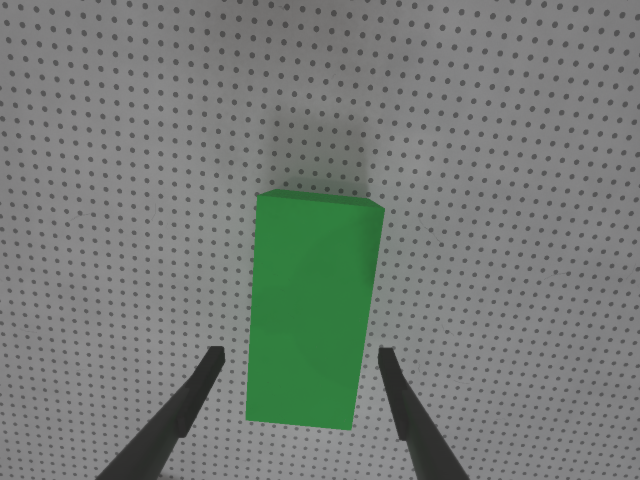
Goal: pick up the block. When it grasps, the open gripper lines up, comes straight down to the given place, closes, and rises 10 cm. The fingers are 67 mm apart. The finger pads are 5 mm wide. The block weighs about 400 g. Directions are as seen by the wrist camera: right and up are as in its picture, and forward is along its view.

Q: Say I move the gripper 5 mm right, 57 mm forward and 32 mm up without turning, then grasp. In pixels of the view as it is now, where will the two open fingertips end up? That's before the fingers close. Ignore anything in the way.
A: [261, 268] and [367, 269]

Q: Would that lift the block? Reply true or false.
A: true
